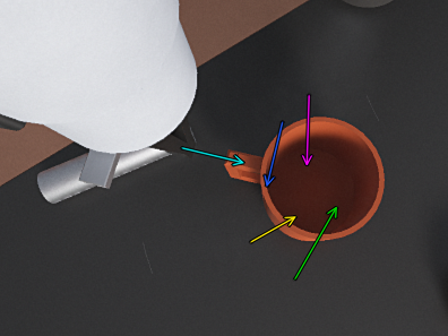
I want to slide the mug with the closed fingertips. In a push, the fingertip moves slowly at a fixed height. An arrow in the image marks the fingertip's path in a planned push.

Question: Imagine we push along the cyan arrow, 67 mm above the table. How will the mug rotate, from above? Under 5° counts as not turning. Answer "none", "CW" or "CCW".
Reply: none
